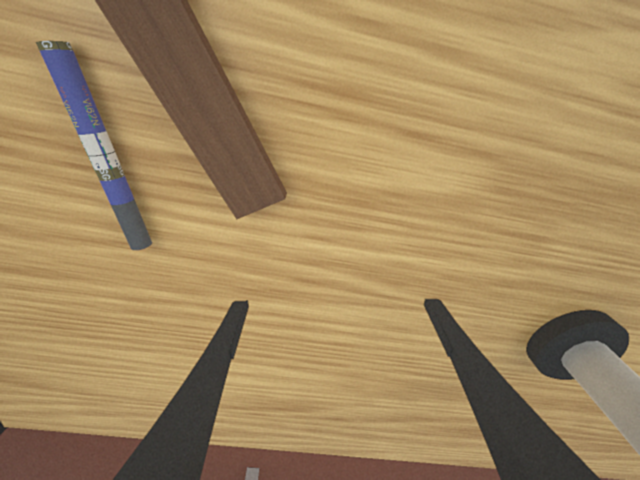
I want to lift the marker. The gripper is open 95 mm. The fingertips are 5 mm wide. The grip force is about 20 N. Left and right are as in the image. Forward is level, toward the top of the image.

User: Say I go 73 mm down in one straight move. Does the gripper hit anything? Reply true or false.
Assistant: false
